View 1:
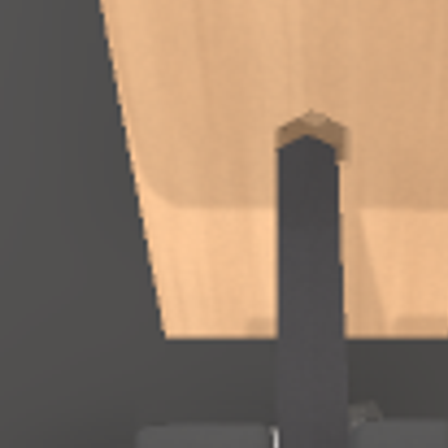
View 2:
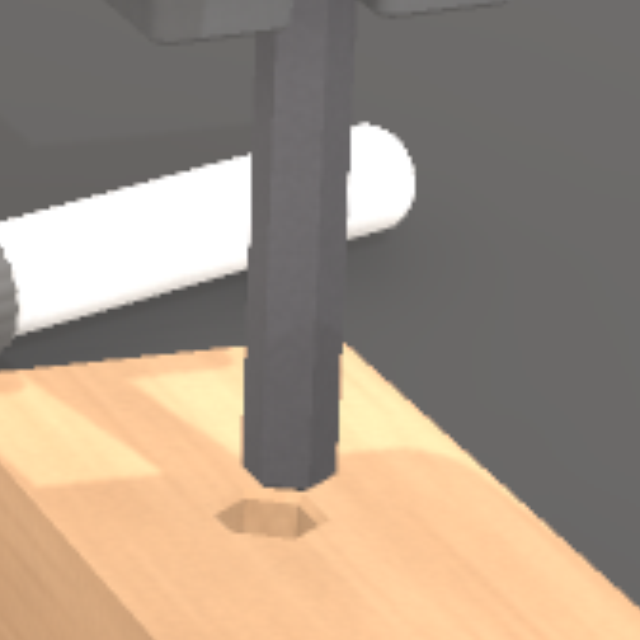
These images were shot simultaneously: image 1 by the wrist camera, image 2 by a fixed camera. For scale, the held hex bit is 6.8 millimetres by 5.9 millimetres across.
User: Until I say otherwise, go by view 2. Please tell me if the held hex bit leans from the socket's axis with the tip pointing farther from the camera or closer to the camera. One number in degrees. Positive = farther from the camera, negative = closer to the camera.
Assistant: 1

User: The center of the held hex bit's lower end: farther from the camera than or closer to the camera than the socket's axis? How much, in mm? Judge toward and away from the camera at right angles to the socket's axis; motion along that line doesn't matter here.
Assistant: closer, 1 mm

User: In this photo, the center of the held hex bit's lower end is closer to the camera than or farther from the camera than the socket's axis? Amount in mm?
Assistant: closer, 1 mm

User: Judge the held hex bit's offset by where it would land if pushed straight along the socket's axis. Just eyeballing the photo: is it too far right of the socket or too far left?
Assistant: It's too far right.

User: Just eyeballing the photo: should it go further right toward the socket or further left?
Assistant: It should go further left.

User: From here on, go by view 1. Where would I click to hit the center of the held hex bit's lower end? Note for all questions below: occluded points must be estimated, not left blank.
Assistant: x=306, y=159

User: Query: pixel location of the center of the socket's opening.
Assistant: x=313, y=148

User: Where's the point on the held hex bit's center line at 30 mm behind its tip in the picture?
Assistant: x=311, y=398

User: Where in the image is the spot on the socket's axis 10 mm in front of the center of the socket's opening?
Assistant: x=311, y=216

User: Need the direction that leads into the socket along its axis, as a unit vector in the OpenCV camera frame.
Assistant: [0.02, -0.82, 0.57]

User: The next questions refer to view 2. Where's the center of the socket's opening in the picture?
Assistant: x=267, y=512

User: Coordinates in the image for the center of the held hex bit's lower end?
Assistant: x=288, y=474

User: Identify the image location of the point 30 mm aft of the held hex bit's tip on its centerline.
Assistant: x=303, y=86

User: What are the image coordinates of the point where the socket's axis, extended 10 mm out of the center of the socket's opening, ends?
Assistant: x=276, y=386

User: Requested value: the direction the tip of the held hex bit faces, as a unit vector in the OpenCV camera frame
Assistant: [0.03, 0.93, 0.36]

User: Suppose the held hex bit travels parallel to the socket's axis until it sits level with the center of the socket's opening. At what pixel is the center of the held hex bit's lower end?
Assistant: x=285, y=522

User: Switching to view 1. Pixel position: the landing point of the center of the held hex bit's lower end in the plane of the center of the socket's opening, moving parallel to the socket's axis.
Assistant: x=307, y=133
